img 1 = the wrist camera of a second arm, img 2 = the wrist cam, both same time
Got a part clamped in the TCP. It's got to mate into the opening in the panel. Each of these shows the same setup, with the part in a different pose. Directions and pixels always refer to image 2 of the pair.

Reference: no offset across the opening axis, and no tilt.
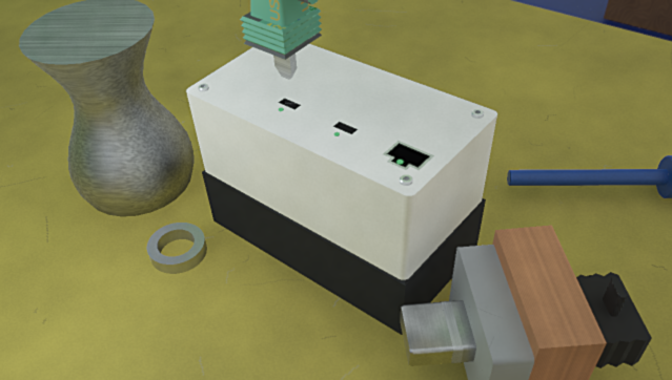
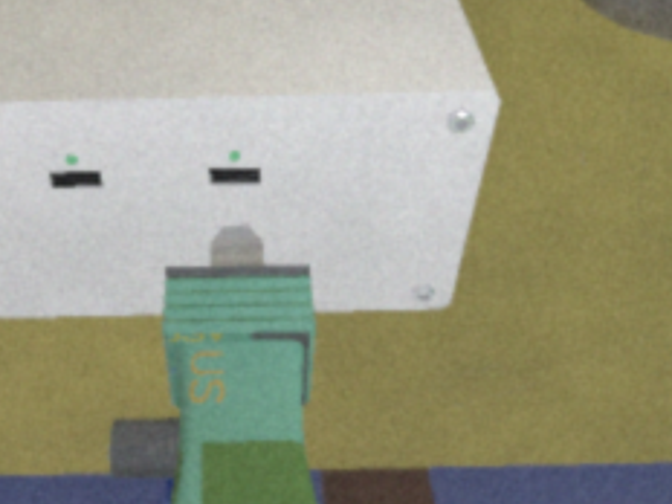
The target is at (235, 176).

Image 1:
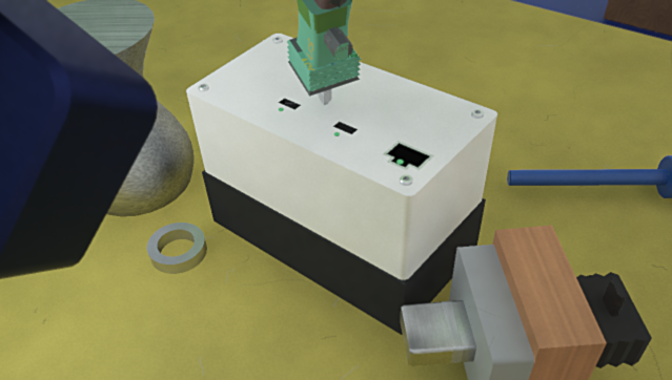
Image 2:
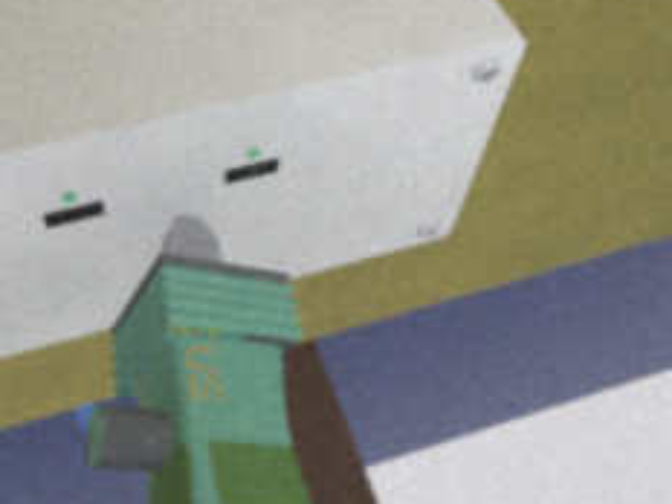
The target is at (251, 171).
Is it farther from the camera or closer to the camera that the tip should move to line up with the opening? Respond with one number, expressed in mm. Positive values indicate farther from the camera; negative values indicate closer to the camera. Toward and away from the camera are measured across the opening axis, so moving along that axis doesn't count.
-5.4
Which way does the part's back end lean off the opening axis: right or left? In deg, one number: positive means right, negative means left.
-7
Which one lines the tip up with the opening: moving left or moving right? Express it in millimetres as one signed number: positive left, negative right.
-11.1
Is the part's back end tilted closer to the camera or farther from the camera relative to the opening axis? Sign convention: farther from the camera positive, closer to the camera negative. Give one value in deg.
-8
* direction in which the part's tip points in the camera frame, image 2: [-0.14, -0.68, 0.72]

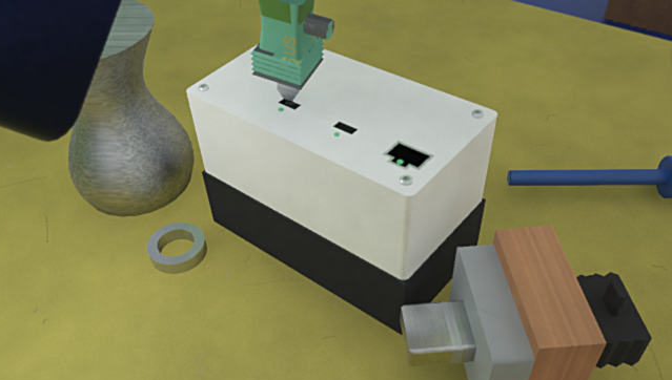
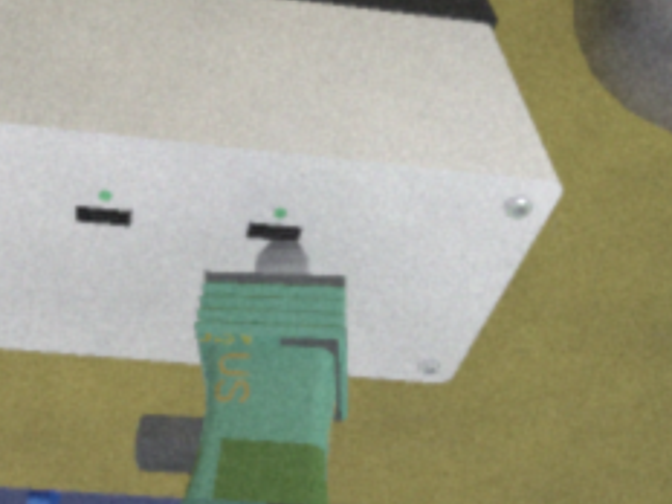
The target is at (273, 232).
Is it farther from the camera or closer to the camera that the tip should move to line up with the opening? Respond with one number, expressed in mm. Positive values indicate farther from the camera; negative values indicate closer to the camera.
-2.3
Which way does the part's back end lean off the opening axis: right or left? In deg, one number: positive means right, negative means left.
-7
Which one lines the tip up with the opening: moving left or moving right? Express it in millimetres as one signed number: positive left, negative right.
+1.5
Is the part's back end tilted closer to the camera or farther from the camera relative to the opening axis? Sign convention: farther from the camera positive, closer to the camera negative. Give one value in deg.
-5
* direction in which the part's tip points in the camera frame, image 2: [0.13, -0.58, 0.80]

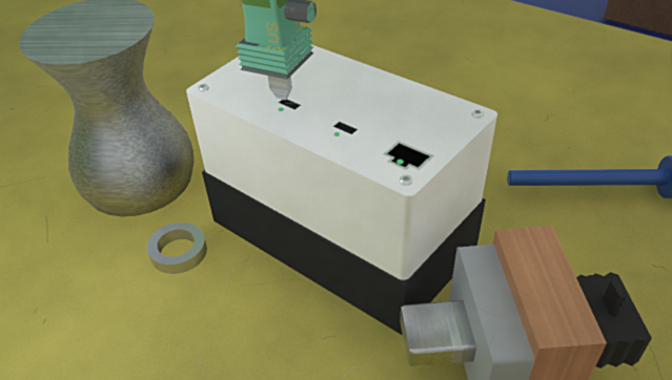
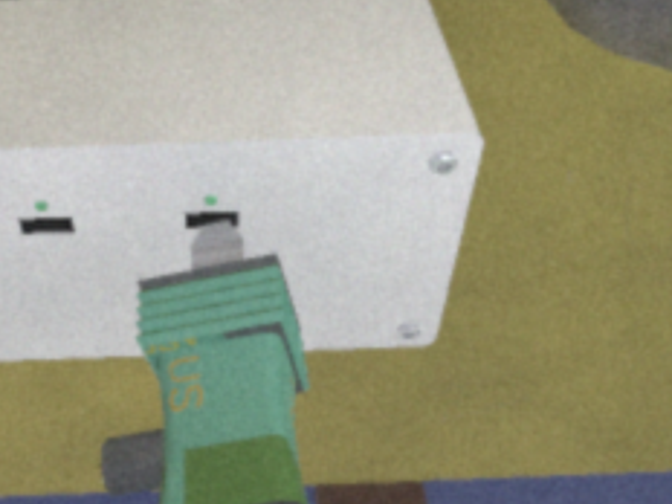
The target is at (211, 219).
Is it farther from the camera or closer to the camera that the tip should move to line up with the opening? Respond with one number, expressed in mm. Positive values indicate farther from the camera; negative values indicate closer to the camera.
+2.7
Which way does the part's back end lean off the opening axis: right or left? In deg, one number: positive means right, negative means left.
+2
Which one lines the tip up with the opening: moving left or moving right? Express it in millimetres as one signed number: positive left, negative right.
+0.7
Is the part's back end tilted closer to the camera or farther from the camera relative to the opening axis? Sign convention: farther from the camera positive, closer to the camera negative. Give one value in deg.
+1
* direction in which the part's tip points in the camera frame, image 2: [-0.06, -0.65, 0.76]

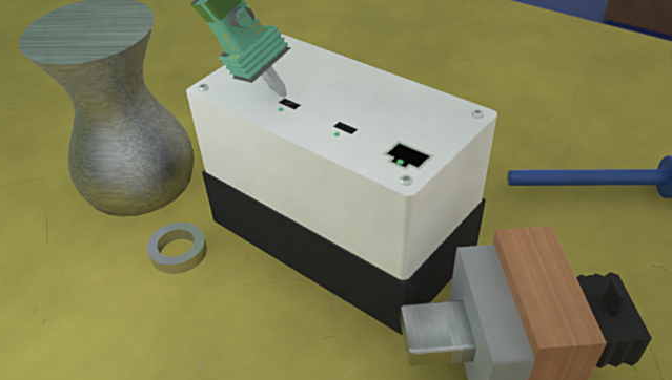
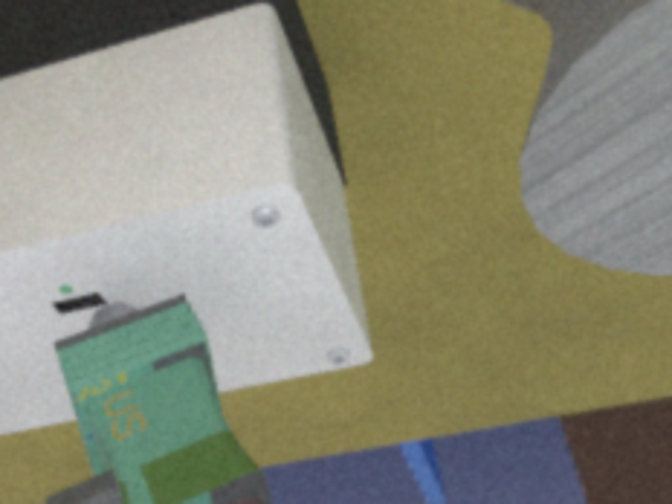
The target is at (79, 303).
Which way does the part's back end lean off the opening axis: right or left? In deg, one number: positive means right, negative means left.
+16
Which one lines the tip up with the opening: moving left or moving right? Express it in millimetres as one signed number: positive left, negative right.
+4.6
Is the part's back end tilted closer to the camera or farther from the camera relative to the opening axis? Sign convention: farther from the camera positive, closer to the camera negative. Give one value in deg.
-24
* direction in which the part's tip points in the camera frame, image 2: [-0.36, -0.35, 0.86]
